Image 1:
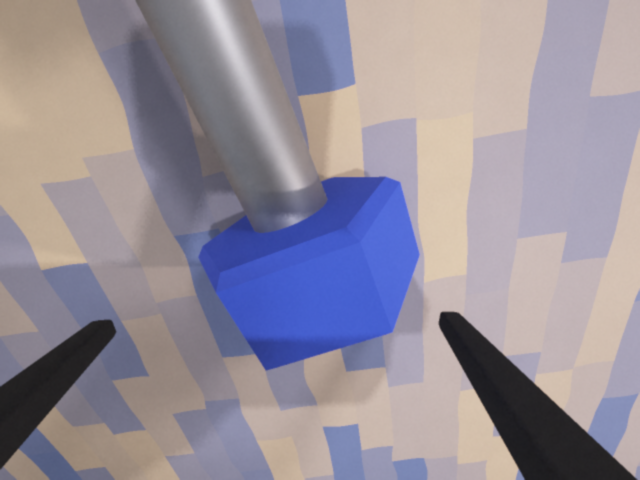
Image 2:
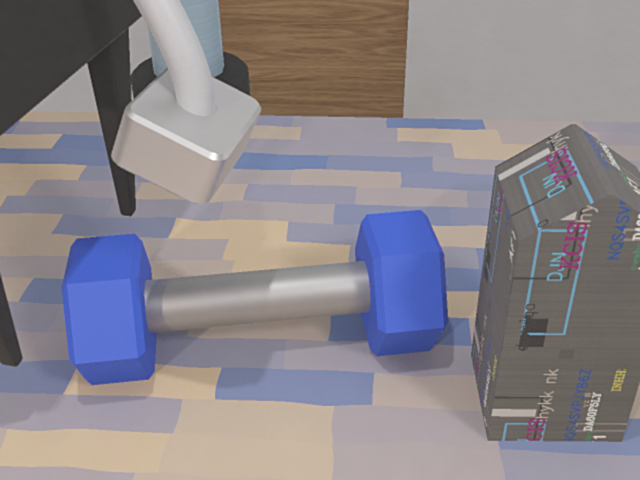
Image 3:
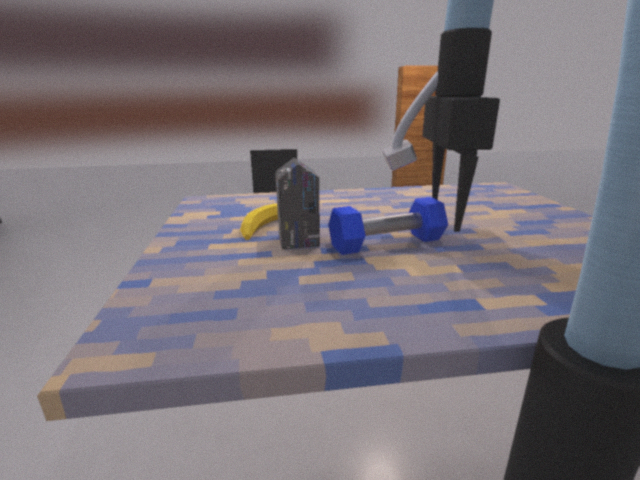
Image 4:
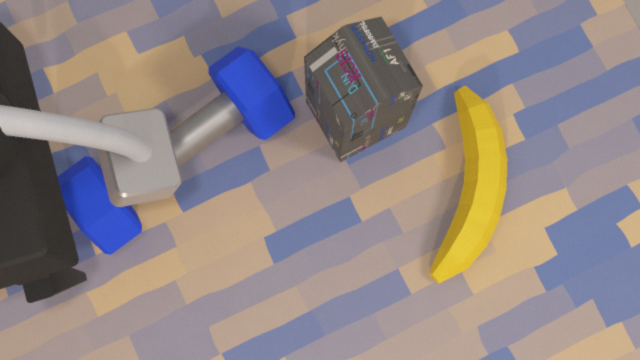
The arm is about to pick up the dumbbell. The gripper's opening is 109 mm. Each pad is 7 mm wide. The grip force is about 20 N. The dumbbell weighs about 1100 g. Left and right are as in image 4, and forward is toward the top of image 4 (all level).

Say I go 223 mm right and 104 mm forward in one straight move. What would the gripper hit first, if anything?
The carton
